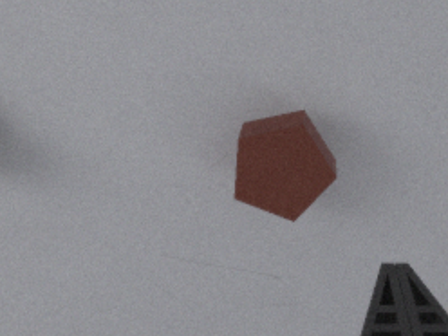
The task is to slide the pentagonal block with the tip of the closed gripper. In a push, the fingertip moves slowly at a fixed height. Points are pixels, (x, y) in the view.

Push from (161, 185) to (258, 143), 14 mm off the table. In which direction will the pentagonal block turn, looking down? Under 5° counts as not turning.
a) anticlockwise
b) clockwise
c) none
b
